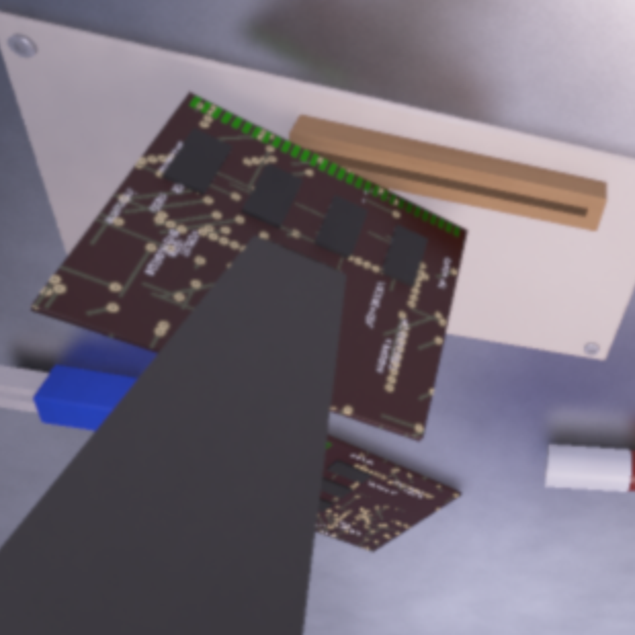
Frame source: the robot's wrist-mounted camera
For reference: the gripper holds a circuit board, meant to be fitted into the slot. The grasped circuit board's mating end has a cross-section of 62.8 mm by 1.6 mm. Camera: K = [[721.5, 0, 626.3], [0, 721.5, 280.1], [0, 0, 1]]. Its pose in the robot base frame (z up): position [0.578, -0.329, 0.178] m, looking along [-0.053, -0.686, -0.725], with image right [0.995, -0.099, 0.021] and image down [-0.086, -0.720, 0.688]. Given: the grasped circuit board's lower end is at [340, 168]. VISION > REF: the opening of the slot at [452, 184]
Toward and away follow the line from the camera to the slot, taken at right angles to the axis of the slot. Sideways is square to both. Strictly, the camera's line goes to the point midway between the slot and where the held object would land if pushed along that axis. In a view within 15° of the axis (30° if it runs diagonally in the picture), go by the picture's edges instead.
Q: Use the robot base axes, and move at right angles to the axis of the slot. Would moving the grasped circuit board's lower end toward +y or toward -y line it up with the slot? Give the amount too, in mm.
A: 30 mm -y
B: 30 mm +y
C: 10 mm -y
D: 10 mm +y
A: C

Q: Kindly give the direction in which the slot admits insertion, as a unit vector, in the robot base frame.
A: [0.00, 0.00, -1.00]

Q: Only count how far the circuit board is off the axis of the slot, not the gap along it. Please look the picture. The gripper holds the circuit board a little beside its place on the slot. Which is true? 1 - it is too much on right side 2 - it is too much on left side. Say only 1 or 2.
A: 2

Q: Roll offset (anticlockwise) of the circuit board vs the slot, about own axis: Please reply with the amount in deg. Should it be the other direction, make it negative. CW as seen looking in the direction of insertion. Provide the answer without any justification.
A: -21

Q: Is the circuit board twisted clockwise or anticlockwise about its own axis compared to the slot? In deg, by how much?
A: 21 degrees clockwise

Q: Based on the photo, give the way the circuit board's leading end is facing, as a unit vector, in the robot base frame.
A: [0.03, 0.06, -1.00]

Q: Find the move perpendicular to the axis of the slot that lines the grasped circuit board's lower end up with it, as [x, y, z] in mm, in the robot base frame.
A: [22.2, -9.6, 0.0]

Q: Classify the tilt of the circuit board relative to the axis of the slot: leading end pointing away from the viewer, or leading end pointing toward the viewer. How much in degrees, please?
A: 4 degrees toward

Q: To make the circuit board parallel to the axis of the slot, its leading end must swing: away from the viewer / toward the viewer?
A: away

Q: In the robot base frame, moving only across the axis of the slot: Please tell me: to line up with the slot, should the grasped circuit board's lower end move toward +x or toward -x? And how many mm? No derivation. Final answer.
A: 22 mm +x
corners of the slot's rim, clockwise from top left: [307, 148], [588, 208], [585, 217], [307, 158]
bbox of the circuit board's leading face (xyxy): [193, 93, 464, 230]
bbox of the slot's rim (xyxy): [307, 148, 588, 217]
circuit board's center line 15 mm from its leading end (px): [320, 213]
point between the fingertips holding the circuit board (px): [287, 277]
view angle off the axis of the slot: 38 degrees
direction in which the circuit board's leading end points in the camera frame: [0.00, -0.73, 0.68]
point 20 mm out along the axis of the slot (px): [438, 240]
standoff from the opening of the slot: 4 mm
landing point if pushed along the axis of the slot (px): [344, 159]
